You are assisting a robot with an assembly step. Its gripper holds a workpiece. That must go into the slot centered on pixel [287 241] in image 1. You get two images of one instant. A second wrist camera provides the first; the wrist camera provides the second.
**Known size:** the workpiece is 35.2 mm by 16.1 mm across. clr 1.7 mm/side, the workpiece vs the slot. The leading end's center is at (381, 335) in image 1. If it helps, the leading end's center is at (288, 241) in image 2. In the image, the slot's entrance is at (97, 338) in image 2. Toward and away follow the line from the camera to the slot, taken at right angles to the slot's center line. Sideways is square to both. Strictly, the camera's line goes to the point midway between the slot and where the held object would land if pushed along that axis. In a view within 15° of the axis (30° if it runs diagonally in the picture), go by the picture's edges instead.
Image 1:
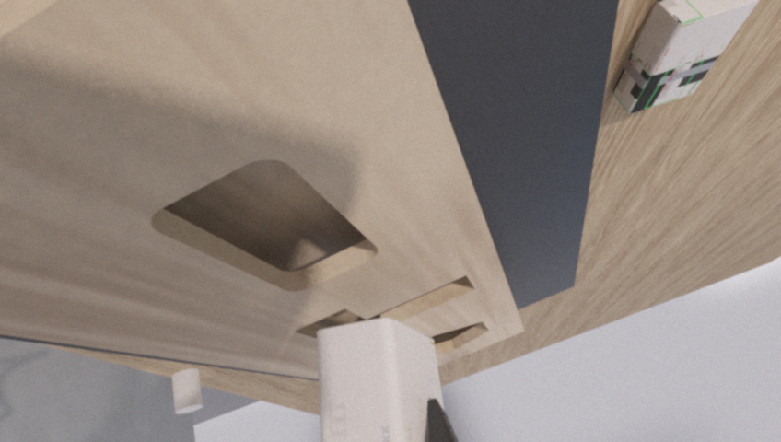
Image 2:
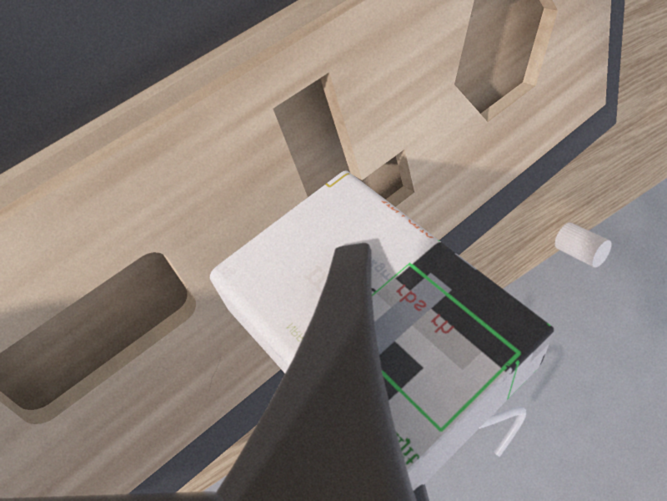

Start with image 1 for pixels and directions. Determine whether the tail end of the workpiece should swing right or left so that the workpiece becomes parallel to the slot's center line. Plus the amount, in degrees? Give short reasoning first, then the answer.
Leading end at (381, 335)
20 mm back along its center line: (391, 432)
If it were straight, that would be at (411, 427)
The difference has a component of 20.4 px left
At about 4.87 px/mm, that's 20.4 / 4.87 = 4.2 mm
Its tail end leans asin(4.2 / 20) = 12° that way, so its leading end points right
So: 12° right

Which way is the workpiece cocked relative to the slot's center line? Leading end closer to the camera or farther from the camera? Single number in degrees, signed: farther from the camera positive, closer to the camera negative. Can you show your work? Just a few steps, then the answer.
If it were straight, the workpiece would be seen about 75° from end-on
It's seen about 80° from end-on
Its tail end leans 80 - 75 = 5° farther from the camera, so its leading end points closer to the camera
So: -5

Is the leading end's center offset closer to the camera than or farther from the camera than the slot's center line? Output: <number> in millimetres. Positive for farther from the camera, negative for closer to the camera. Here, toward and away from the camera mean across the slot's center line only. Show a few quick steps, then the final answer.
Image 1: leading end at (381, 335), slot at (287, 241)
Image 2: leading end at (288, 241), slot at (97, 338)
Let g be the gap along the axis, d the offset away from image 1's camera, and s the offset to the right in image 1
s ≈ 11.8 mm
In image 1 it looks 25.7 mm out along the axis: 0.87 g + 0.49 d - 0.05 s = 25.7
In image 2 it looks 40.1 mm across the axis (right is positive): 0.98 d + 0.18 s = 40.1
Solving: g = 8.4 mm, d = 38.8 mm
So: 38.8

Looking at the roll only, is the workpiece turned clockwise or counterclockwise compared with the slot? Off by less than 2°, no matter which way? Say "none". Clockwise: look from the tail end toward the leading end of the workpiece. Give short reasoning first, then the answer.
Across its leading end, its midline runs from (349, 341) to (415, 329)
Matched to the slot, that would run from (349, 341) to (416, 329)
So it's rolled about 1° counterclockwise
So: none
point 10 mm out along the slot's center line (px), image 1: (301, 299)
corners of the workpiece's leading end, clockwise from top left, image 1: (312, 330), (389, 315), (435, 339), (376, 349)
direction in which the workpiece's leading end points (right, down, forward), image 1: [-0.11, -0.90, 0.41]
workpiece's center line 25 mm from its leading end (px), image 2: (371, 318)
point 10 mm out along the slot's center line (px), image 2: (115, 368)
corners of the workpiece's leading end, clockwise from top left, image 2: (205, 272), (347, 166), (356, 215), (230, 314)
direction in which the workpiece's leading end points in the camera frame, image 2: [-0.65, -0.57, 0.51]
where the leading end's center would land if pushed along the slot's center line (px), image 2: (267, 224)
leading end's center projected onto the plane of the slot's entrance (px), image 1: (370, 301)

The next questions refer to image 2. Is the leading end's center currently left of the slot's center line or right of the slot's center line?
right
